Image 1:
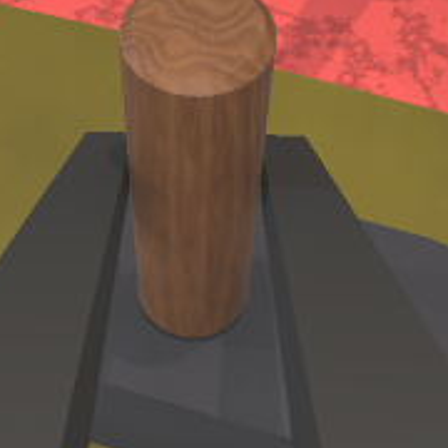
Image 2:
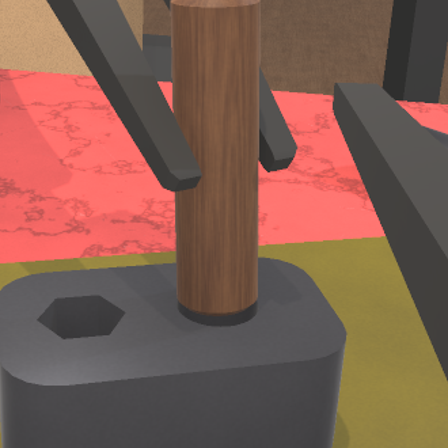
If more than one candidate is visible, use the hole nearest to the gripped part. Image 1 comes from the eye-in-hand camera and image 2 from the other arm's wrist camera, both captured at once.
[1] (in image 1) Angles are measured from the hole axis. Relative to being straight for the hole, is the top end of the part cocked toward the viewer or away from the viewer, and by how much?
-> Toward the viewer, 6°
